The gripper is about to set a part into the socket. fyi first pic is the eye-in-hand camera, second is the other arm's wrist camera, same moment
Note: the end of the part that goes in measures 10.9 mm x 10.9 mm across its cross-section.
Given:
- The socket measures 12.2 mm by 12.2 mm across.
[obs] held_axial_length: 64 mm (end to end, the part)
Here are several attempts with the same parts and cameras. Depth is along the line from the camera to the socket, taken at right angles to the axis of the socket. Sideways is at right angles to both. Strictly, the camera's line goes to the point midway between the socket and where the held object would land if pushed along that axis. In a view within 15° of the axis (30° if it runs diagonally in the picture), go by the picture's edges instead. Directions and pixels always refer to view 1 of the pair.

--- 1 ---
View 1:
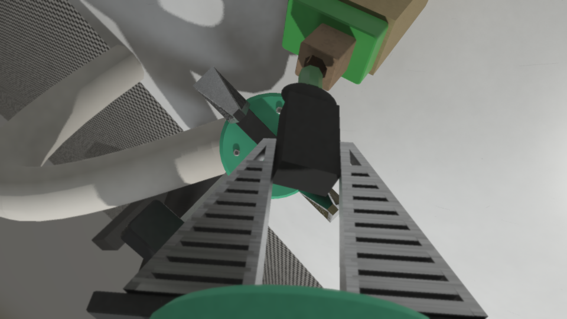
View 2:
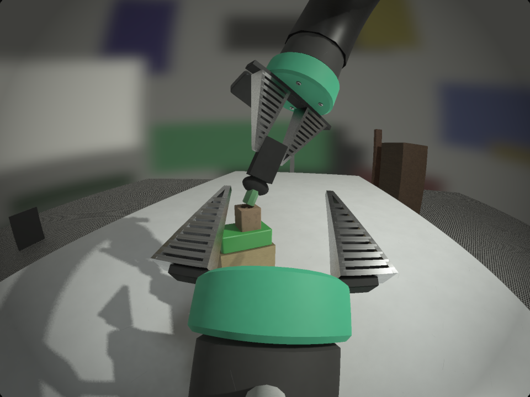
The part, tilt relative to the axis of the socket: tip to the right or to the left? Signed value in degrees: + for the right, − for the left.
-24
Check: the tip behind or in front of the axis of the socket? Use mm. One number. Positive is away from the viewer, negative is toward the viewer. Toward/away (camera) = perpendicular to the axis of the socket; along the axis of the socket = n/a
+2.3
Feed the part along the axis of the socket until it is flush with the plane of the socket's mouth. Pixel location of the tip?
(313, 71)
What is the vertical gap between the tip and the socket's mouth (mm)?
3.2 mm

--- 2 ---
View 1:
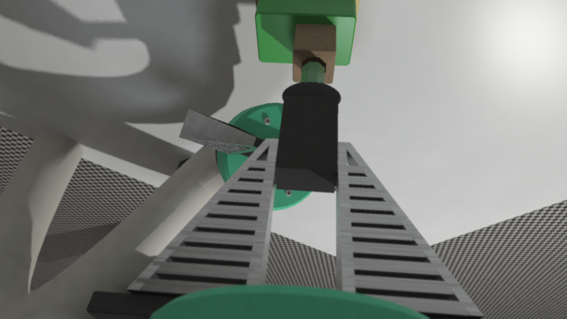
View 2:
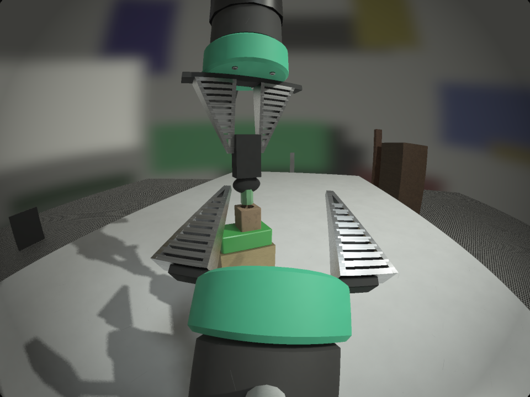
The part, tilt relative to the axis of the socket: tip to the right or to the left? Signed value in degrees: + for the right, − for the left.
0
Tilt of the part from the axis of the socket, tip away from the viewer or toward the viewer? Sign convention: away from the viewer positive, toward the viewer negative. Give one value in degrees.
0
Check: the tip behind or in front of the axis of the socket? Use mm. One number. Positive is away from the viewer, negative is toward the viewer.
-0.4
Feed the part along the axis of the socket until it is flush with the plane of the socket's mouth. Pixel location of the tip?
(313, 66)
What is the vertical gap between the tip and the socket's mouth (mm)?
2.7 mm

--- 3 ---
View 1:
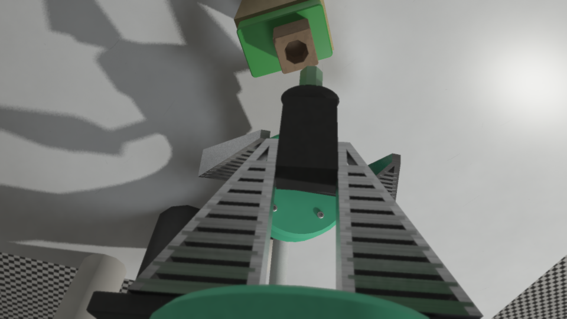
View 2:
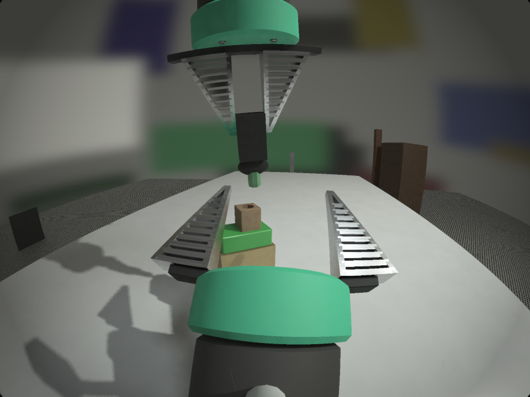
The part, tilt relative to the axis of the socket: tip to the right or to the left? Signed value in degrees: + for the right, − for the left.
+8
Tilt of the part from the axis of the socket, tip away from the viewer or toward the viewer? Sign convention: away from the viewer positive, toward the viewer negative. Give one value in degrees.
-15
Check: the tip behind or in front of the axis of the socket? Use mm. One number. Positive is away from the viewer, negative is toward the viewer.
+5.2
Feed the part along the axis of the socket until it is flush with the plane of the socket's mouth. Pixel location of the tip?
(308, 59)
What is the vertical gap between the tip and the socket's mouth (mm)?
21.5 mm

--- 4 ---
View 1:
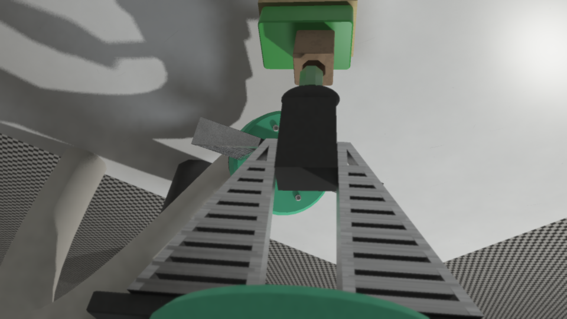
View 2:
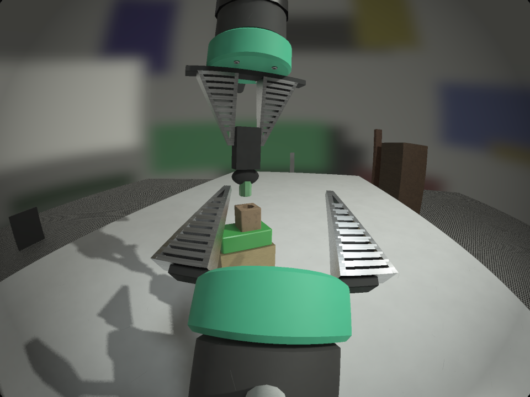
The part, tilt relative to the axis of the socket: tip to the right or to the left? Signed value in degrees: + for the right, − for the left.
-2
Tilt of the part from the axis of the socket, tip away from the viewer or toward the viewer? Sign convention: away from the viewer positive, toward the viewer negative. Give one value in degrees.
0
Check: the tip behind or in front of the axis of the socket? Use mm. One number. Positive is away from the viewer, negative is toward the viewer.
-4.5
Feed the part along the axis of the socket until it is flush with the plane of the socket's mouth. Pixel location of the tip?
(312, 62)
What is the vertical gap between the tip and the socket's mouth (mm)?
9.7 mm
